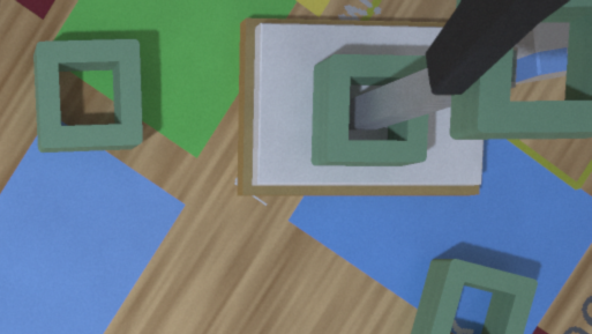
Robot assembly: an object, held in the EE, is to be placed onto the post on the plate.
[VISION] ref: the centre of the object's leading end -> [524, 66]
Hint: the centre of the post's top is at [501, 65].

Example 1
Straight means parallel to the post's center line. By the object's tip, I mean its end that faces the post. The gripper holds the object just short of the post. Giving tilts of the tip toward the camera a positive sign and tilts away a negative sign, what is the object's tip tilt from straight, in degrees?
-6°
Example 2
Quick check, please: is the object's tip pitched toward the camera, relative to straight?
No
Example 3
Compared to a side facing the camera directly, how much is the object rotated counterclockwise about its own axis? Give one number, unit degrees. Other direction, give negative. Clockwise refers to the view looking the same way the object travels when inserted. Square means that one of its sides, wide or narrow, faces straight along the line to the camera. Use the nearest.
-20
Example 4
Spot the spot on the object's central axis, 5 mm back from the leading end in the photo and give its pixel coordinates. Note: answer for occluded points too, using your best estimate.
[541, 60]
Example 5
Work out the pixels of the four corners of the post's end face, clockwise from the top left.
[487, 49], [516, 50], [515, 82], [485, 81]
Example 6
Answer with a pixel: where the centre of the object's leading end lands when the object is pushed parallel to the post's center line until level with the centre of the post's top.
[500, 74]
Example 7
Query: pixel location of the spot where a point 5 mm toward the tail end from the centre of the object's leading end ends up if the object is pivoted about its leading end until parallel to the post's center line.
[543, 60]
